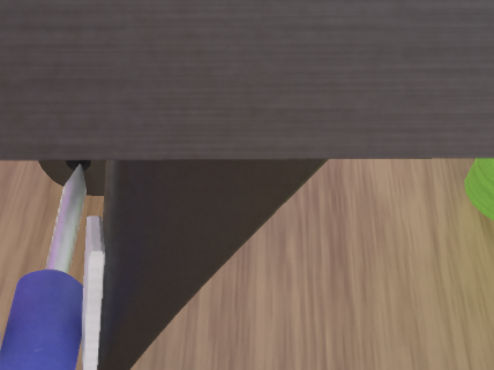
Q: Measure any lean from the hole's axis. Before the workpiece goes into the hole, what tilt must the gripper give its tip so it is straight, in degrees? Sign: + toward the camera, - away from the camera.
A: -6.3°

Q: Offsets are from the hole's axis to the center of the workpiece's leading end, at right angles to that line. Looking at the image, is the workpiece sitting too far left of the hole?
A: No

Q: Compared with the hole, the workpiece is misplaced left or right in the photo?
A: Right

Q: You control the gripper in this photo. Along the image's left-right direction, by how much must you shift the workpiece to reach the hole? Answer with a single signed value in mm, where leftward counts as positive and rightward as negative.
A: +0.6 mm

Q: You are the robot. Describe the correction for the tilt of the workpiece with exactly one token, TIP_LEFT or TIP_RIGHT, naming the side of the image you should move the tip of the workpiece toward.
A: TIP_RIGHT
